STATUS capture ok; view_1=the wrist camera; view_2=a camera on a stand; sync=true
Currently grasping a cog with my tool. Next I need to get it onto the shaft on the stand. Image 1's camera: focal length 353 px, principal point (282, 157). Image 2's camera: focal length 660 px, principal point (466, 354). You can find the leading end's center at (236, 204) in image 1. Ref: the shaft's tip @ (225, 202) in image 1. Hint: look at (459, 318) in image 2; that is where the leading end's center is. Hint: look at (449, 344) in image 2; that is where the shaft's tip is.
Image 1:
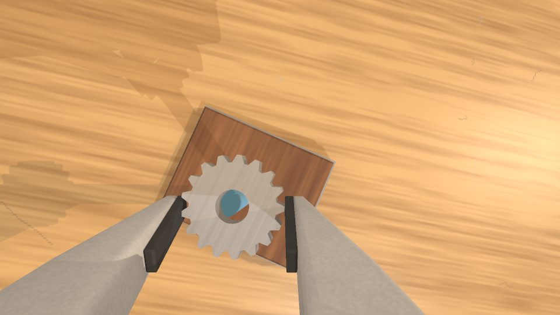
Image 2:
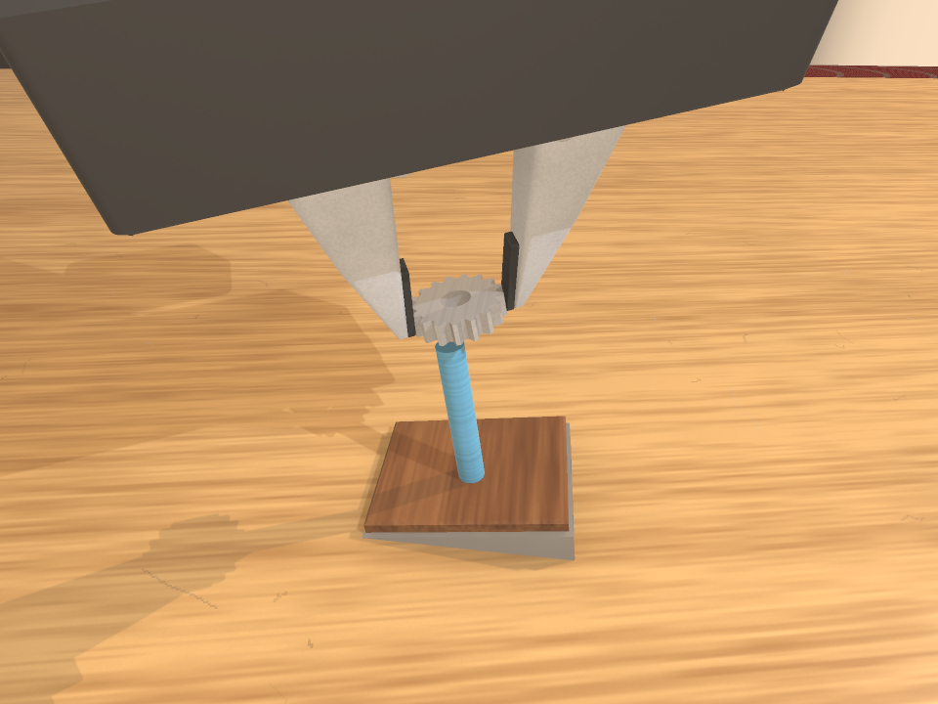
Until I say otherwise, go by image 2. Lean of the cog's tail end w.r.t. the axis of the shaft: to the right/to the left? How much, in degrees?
3.1° left
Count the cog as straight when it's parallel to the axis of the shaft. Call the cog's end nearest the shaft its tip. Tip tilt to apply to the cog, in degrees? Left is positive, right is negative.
+3.1°
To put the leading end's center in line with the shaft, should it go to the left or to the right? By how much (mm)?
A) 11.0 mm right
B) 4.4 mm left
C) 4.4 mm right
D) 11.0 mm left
B
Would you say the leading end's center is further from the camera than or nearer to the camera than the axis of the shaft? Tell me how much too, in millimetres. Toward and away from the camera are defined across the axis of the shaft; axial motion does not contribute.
0.9 mm further
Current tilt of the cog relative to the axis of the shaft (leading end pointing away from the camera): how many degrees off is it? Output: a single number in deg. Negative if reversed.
2.2
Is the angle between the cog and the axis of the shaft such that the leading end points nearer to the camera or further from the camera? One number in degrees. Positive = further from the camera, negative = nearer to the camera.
2.2
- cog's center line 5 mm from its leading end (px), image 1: (233, 206)
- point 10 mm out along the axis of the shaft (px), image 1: (220, 204)
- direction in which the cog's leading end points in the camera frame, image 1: [0.05, 0.04, 1.00]
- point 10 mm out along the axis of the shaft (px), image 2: (444, 317)
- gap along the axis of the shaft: 8.2 mm
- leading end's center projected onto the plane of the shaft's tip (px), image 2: (463, 340)
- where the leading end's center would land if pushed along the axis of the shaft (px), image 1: (239, 202)
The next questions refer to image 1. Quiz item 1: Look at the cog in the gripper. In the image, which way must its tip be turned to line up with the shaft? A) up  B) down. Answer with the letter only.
B
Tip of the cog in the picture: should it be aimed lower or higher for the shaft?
lower
